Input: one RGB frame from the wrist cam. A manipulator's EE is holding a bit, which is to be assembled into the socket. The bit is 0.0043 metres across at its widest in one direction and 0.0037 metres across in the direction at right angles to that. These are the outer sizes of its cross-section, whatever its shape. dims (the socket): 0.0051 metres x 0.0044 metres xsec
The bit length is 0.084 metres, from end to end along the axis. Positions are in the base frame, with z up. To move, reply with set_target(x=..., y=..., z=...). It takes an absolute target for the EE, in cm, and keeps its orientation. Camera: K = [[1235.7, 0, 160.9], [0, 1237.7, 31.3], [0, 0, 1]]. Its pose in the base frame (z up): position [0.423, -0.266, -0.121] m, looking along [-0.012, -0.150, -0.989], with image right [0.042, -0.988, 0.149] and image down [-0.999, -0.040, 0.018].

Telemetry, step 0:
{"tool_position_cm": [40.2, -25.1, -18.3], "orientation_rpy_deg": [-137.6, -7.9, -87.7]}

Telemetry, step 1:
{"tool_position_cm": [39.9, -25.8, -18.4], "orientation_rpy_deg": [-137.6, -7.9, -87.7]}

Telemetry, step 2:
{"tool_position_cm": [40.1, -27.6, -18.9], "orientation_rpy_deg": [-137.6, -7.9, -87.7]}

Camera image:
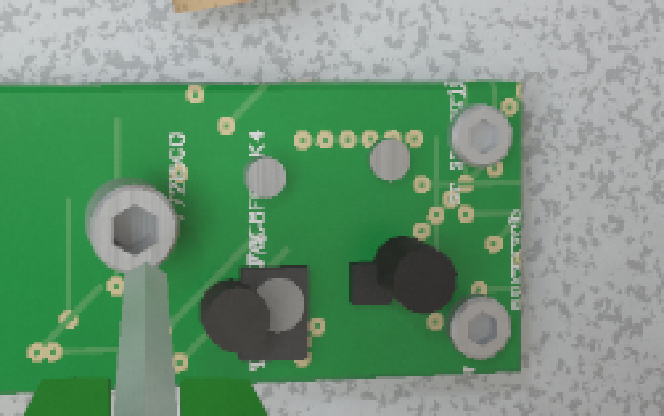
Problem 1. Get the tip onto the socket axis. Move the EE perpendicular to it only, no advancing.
set_target(x=40.4, y=-27.6, z=-18.9)

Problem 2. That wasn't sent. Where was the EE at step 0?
[40.2, -25.1, -18.3]
